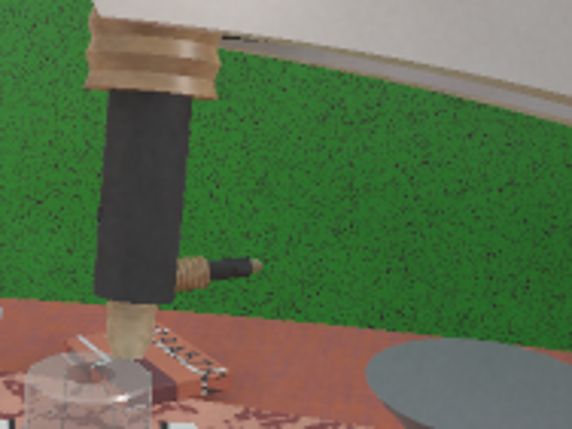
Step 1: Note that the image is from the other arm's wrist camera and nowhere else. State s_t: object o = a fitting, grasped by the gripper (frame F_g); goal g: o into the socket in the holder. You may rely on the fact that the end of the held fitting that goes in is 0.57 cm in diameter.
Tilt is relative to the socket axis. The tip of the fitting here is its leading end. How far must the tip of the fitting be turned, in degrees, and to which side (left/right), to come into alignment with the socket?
3.3 degrees, right
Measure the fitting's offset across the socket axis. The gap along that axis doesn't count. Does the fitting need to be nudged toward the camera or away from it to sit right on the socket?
Toward it
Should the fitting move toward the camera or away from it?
toward
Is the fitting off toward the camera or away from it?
away
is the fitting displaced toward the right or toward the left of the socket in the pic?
toward the right
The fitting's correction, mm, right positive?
-4.4 mm
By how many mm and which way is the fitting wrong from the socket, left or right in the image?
4.4 mm right
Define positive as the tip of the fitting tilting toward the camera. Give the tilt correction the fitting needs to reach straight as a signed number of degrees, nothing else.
-8.7
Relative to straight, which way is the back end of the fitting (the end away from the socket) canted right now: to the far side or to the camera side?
Far side
